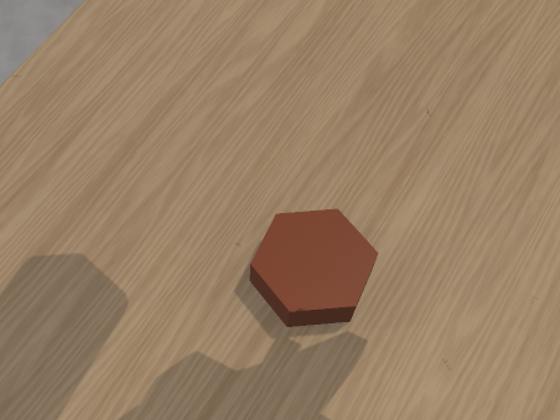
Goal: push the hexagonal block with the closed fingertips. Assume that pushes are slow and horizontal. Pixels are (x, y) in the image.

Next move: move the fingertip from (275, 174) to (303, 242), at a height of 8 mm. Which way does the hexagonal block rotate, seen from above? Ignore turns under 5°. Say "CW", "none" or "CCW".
none
